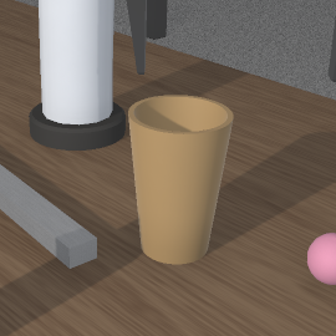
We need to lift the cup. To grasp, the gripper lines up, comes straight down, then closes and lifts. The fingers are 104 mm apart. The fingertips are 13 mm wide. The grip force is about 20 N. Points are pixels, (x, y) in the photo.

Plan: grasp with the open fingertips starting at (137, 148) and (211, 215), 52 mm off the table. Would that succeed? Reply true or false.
true
